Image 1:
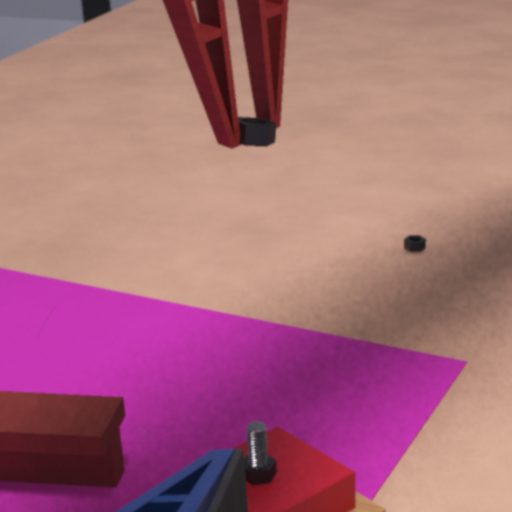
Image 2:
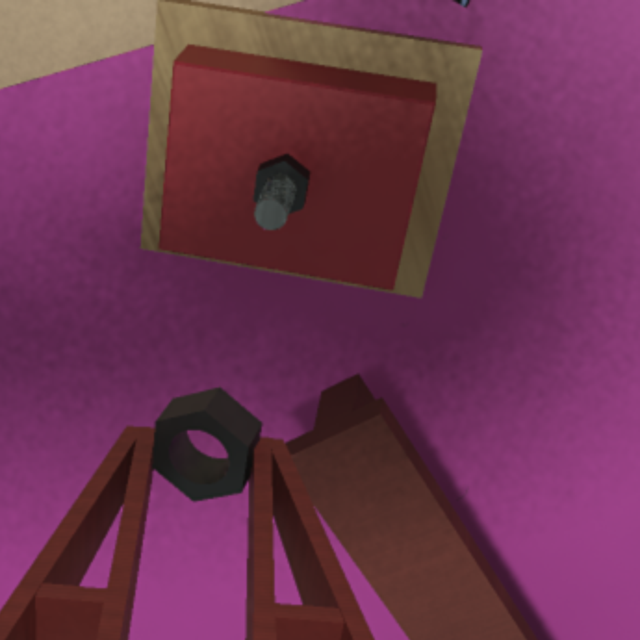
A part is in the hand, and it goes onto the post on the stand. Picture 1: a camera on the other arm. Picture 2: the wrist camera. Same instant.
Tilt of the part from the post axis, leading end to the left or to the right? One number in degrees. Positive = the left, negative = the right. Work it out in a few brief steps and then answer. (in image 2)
Leading end at (215, 431)
10 mm back along its center line: (181, 484)
If it were straight, that would be at (195, 487)
The difference has a component of 14.4 px to the left
At about 10.55 px/mm, that's 14.4 / 10.55 = 1.4 mm
Its tail end leans asin(1.4 / 10) = 8° that way, so its leading end points to the right
Answer: -8

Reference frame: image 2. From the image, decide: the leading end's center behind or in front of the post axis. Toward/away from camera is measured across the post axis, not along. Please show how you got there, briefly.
Image 2: leading end at (215, 431), post at (270, 215)
Image 1: leading end at (252, 142), post at (256, 426)
Let g be the gap along the axis, d the offset away from image 2's camera, and s the offset to the right in image 2
s ≈ 3.1 mm
In image 2 it looks 21.9 mm out along the axis: 0.37 g + 0.93 d - 0.02 s = 21.9
In image 1 it looks 69.2 mm out along the axis: 0.85 g + 0.47 d - 0.24 s = 69.2
Solving: g = 88.8 mm, d = -11.7 mm
Answer: In front

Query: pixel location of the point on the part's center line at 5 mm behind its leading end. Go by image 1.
(254, 121)

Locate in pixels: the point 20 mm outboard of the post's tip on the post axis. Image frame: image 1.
(253, 367)

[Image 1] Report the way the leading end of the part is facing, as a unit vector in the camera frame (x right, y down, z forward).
[-0.11, 0.91, 0.41]

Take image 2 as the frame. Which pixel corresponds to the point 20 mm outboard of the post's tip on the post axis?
(253, 259)

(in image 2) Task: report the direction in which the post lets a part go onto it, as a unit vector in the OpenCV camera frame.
[0.19, -0.57, 0.80]

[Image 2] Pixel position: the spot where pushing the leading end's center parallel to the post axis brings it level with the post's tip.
(310, 158)

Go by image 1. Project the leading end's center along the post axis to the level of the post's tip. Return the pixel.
(266, 447)

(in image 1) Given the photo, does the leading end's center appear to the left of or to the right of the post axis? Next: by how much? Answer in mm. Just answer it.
2.6 mm right

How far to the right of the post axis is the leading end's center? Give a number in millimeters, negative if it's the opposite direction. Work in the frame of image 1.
2.6
